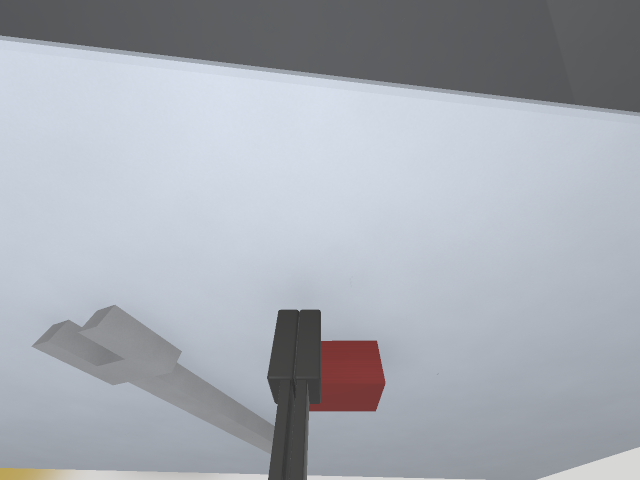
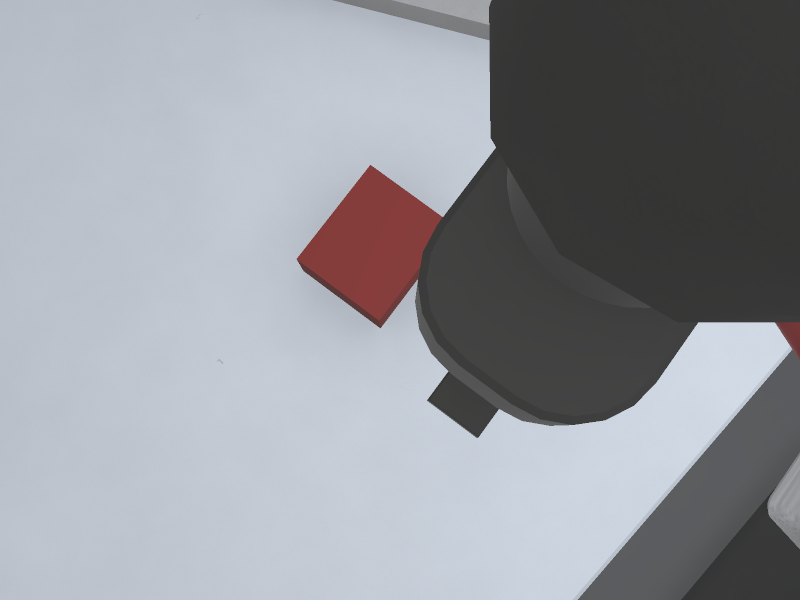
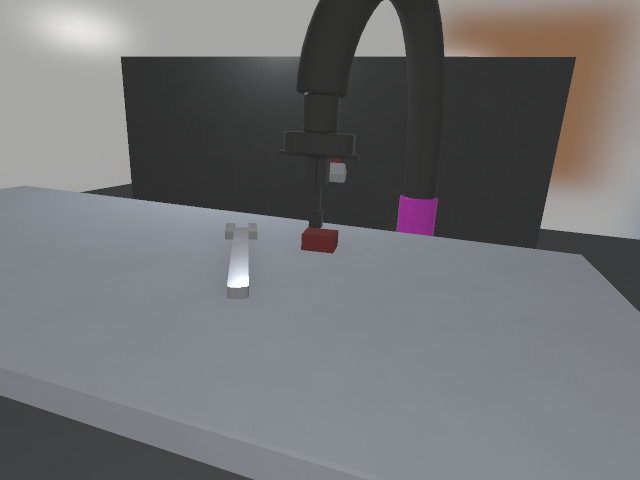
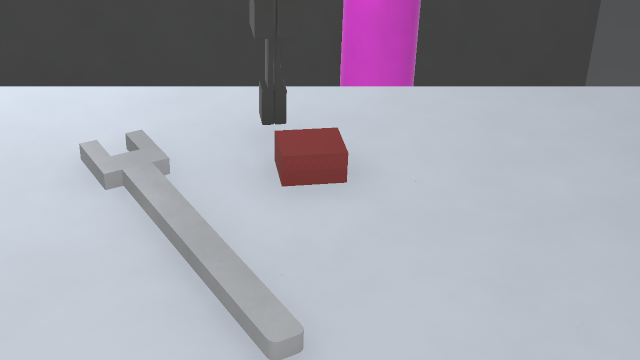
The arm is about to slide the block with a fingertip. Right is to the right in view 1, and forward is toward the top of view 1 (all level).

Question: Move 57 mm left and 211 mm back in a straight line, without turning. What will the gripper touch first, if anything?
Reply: The block
